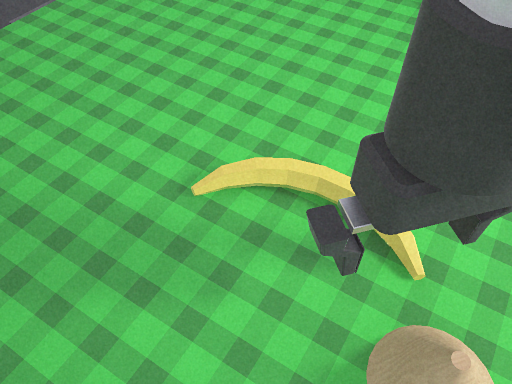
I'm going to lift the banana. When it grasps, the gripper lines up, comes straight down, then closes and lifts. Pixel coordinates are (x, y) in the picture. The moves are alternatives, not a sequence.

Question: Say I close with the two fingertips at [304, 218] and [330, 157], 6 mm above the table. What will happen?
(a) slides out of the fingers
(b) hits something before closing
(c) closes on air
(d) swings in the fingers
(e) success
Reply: e

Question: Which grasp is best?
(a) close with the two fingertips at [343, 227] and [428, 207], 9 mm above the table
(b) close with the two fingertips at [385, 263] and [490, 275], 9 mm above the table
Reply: (a)

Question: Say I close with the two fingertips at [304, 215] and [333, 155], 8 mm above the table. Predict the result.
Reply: It's held firmly, and lifts cleanly.
